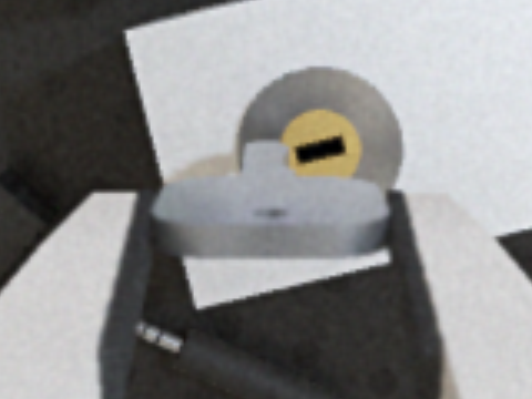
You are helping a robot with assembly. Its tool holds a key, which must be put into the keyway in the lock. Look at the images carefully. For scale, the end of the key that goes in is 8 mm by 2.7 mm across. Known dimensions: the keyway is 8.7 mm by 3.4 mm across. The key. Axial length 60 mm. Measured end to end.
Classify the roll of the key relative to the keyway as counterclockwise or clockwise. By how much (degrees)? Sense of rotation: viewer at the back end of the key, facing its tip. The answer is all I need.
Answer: 14° clockwise

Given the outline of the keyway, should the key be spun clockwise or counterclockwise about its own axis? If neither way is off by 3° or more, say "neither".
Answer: Counterclockwise

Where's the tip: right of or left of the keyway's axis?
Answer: Left

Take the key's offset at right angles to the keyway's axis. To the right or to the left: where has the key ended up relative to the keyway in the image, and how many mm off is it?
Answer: To the left, 8.6 mm

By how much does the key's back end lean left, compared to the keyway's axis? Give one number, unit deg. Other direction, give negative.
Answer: 0

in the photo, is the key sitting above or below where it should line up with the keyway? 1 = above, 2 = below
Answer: 1

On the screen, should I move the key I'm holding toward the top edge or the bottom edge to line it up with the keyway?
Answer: bottom
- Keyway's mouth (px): (320, 150)
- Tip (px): (270, 148)
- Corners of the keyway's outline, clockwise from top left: (293, 146), (342, 134), (346, 153), (298, 165)
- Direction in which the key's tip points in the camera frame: [0.00, -0.08, 1.00]
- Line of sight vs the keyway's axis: 10°

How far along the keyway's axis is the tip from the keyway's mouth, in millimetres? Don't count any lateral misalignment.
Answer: Hard to tell when looking along the axis: roughly 0 to 13 mm. A look from the side would settle it.
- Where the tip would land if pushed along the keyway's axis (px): (270, 140)
